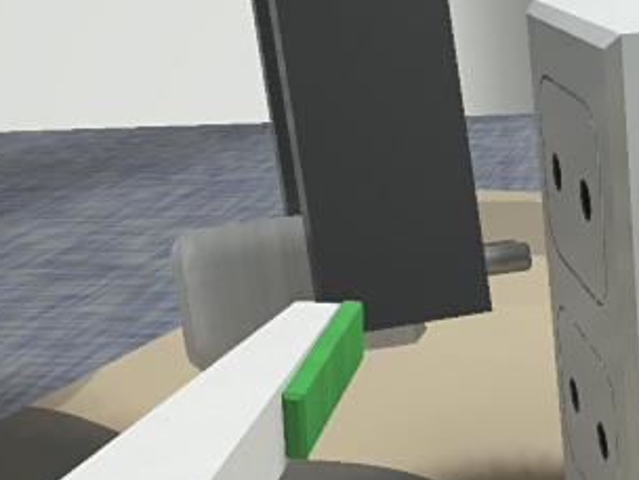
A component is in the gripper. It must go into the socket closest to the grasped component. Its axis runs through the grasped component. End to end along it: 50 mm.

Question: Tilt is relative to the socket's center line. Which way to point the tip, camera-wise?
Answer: Away from the camera.
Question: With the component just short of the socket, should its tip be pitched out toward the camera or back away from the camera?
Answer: Back away from the camera
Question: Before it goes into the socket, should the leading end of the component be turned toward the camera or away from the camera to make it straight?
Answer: away
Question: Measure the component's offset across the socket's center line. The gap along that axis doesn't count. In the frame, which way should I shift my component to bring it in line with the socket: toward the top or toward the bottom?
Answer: top
